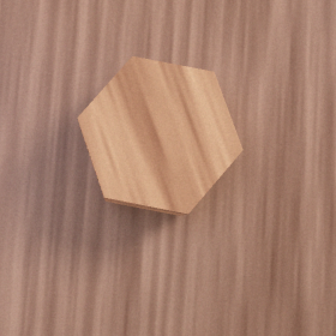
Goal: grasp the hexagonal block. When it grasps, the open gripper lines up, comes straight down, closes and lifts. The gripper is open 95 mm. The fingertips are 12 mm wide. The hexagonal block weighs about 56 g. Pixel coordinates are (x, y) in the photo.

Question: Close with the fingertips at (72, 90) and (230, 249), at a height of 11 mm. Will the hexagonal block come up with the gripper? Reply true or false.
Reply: true
